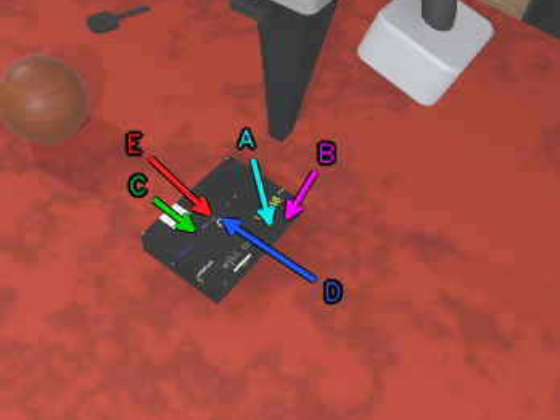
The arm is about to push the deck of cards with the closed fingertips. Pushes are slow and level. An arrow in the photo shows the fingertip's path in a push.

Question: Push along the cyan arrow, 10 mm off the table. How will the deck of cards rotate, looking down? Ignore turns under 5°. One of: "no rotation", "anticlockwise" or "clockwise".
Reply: clockwise
